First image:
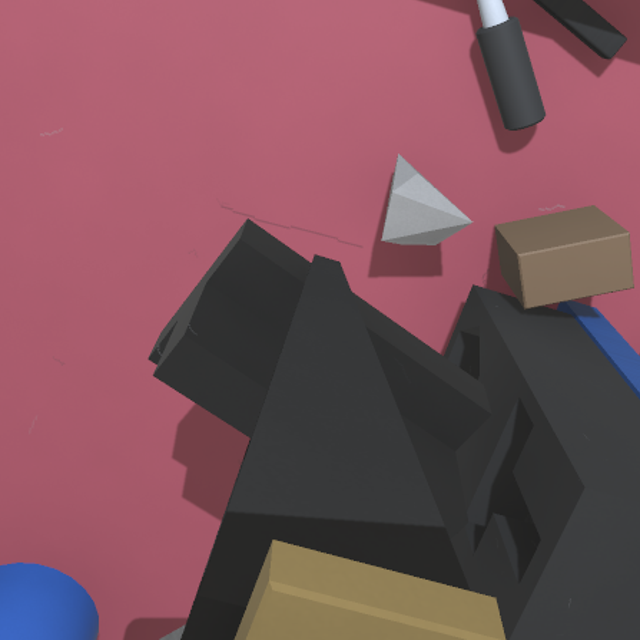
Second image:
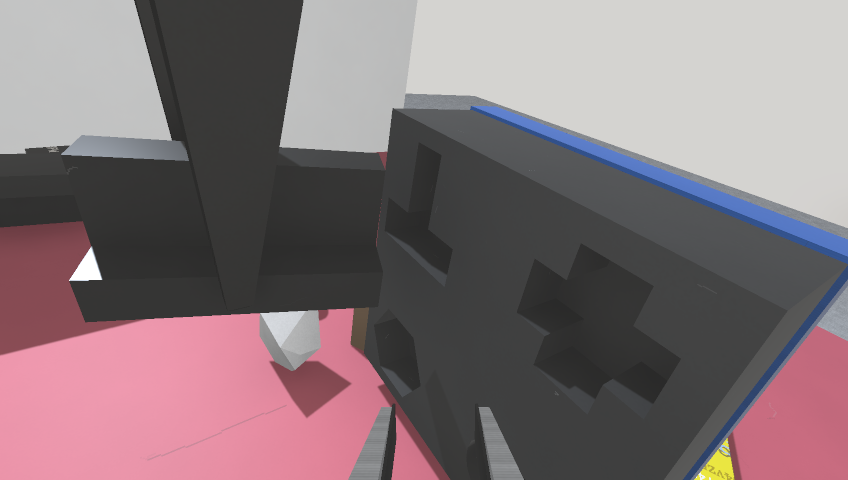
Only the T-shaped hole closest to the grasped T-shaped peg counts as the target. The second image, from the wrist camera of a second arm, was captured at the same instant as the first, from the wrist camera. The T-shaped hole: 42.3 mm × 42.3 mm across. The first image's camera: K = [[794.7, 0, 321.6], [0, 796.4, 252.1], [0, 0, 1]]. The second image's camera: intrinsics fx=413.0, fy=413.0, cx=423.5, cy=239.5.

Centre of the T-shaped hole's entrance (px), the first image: (508, 506)
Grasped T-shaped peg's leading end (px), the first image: (442, 482)
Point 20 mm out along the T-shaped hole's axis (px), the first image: (435, 486)
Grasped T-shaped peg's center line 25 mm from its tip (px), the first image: (365, 431)
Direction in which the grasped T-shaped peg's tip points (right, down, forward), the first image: [0.80, 0.57, 0.20]
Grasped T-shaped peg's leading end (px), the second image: (374, 218)
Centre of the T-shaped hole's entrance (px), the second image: (420, 206)
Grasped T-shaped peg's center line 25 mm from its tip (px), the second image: (296, 217)
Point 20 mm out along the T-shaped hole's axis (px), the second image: (370, 212)
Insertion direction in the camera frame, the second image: [0.82, -0.16, 0.55]
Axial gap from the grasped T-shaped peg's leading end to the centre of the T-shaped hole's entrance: 17.8 mm
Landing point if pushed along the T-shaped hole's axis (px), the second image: (418, 212)
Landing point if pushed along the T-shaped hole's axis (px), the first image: (506, 499)
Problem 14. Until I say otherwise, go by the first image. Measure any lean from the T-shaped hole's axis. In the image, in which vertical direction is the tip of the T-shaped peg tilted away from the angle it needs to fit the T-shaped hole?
Down
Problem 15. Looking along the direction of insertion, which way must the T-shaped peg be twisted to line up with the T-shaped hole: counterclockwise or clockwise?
counterclockwise
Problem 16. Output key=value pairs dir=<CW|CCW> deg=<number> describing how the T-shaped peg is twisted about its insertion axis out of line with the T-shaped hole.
dir=CW deg=5
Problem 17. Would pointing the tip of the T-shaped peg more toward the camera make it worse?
No
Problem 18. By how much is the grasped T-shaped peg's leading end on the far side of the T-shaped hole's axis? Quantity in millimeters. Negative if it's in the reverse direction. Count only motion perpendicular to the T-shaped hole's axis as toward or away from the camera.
2.0
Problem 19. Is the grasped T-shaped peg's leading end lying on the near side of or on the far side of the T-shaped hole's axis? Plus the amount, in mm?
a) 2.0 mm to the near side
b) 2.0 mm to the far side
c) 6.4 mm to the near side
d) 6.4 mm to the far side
b
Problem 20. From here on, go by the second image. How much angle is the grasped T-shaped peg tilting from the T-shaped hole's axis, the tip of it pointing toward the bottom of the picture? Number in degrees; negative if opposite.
9
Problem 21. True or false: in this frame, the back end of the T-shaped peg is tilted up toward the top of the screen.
True
